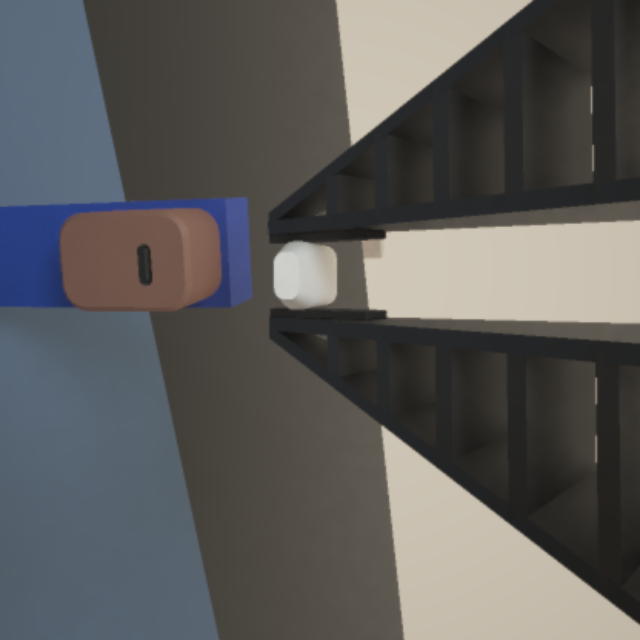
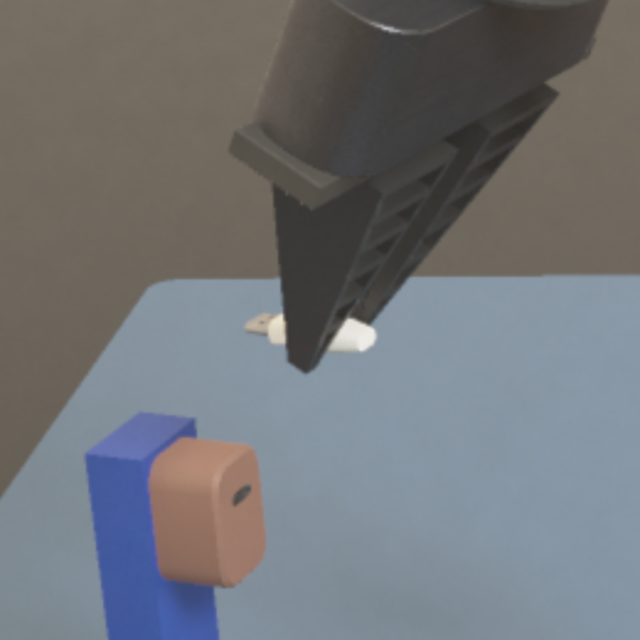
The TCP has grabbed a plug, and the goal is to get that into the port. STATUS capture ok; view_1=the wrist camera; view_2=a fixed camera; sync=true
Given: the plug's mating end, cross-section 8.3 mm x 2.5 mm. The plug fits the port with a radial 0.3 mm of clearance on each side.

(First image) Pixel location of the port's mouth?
(144, 264)

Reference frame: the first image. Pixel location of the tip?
(330, 275)

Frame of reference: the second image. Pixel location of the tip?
(254, 322)

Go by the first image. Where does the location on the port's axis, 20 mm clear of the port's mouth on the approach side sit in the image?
(90, 277)

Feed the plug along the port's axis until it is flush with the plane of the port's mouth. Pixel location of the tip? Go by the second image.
(227, 320)

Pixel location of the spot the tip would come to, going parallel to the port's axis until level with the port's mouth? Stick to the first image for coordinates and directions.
(338, 270)

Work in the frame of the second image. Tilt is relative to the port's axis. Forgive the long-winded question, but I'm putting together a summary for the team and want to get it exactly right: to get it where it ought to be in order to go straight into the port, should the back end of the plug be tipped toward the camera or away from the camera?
Away

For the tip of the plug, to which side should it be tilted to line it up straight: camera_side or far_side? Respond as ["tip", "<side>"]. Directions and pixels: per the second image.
["tip", "camera_side"]

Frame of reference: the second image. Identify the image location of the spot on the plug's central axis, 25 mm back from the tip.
(349, 337)

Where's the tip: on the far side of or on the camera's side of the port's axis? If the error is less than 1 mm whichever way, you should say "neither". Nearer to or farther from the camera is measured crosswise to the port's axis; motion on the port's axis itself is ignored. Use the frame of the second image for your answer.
camera's side

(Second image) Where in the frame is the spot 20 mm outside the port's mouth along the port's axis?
(320, 504)

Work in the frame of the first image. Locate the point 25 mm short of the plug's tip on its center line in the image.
(294, 275)

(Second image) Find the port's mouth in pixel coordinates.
(241, 494)
